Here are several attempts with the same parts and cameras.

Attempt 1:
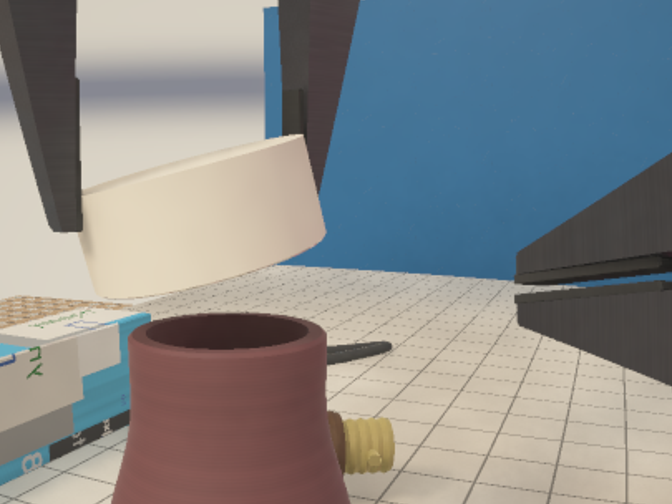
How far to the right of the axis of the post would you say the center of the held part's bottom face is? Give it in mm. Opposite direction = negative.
-2.6
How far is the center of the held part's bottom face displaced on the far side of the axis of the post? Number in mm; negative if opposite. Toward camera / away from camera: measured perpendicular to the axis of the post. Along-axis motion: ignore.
-0.8
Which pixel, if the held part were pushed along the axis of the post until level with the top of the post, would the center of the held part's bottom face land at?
(211, 331)
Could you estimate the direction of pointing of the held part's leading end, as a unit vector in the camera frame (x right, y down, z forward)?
[0.24, 0.92, 0.30]

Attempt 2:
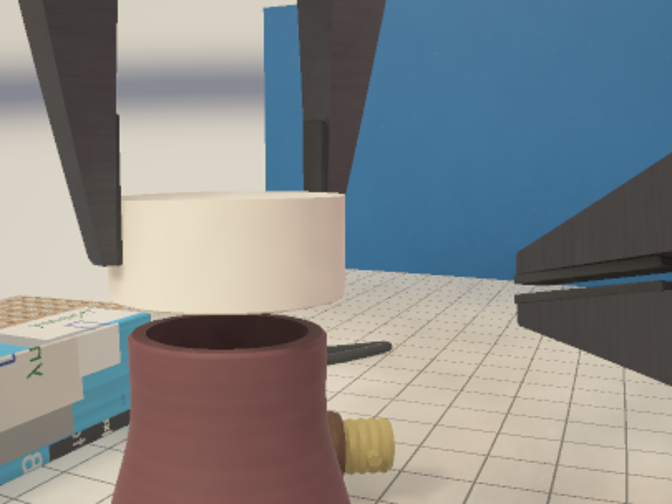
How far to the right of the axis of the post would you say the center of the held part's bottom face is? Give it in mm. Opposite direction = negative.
0.0
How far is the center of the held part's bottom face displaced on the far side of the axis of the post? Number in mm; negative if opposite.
0.0
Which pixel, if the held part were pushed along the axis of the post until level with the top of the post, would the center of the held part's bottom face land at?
(227, 330)
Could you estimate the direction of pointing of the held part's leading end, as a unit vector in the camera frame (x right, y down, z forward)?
[0.01, 0.97, 0.24]

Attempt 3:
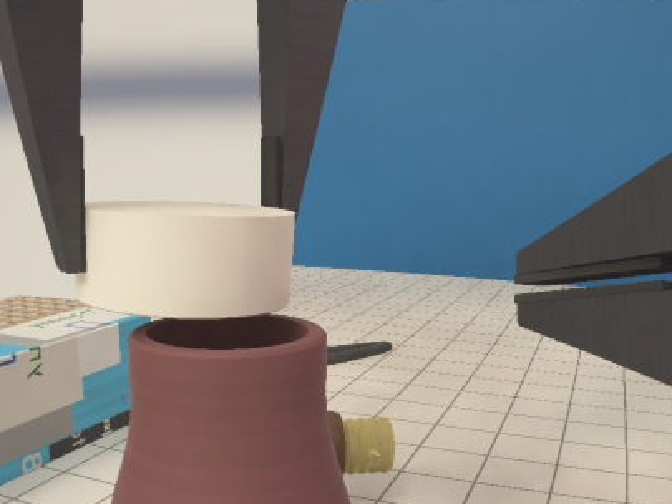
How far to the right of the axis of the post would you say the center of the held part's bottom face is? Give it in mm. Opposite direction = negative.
-7.7
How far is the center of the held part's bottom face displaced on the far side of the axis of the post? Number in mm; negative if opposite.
11.3
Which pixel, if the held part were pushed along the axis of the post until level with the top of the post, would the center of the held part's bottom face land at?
(182, 317)
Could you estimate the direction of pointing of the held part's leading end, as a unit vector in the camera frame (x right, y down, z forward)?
[-0.05, 0.97, 0.24]

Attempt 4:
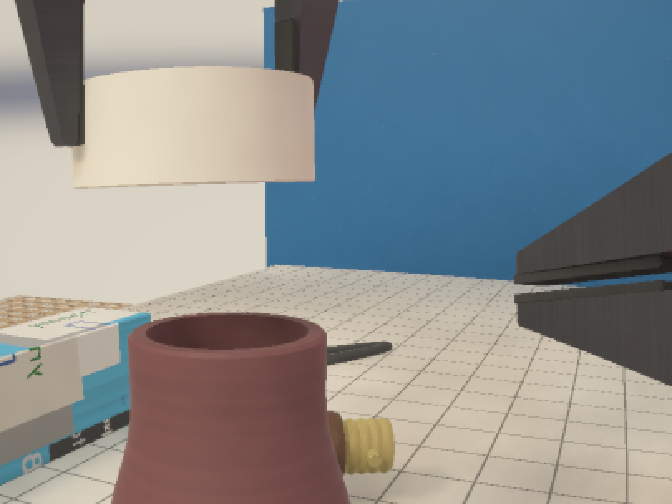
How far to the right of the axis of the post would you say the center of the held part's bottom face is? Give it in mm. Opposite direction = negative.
-5.0
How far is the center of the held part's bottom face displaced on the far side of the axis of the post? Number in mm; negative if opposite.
-0.7
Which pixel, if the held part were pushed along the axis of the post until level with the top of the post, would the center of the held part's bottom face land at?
(197, 331)
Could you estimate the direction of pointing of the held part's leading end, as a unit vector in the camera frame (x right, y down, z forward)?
[0.02, 0.97, 0.23]

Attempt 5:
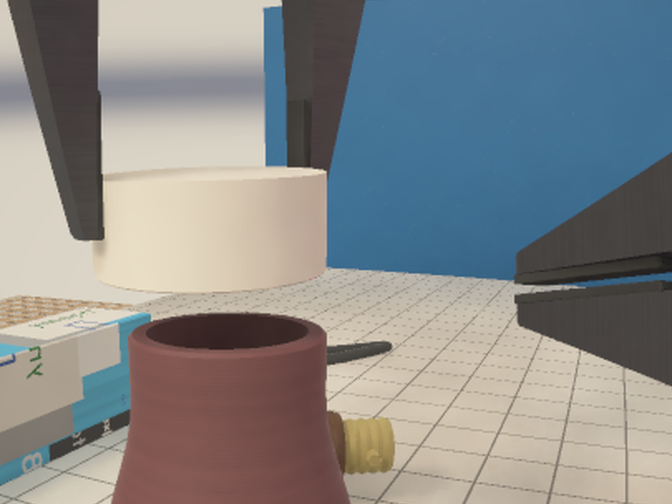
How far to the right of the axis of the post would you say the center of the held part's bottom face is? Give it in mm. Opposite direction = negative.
-2.7
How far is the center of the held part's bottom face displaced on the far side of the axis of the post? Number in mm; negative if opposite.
2.4
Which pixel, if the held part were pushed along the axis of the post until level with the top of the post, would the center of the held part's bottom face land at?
(211, 327)
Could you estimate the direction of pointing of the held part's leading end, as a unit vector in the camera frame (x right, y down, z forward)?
[0.02, 0.96, 0.29]

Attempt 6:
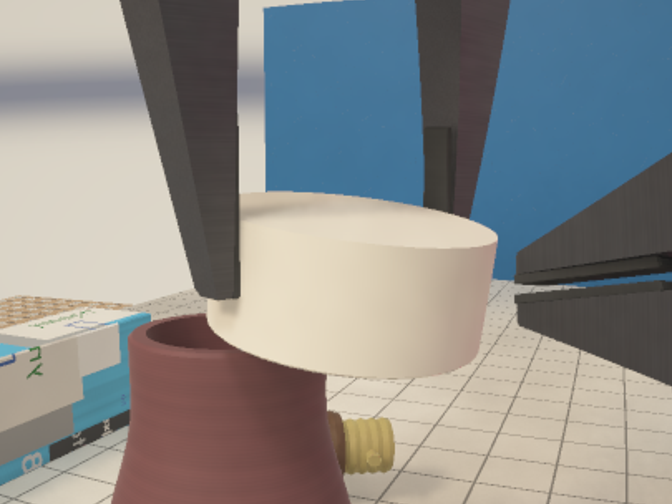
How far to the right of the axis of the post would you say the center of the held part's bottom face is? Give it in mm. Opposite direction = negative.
17.8
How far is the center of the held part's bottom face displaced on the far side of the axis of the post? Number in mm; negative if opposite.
-18.1
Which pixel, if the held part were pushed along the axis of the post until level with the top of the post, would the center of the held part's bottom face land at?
(342, 357)
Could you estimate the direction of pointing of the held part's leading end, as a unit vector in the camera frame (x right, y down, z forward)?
[-0.08, 0.94, 0.34]
